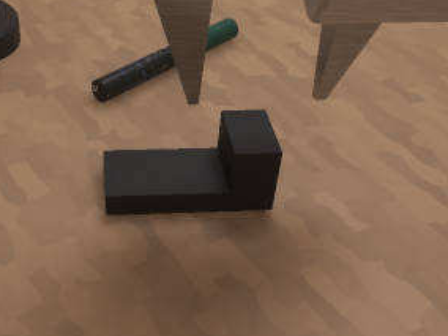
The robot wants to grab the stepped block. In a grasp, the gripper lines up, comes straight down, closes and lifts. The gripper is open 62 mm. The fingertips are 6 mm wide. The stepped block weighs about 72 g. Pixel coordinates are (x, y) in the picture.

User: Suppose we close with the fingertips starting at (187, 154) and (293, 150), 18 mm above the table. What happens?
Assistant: It's held firmly, and lifts cleanly.
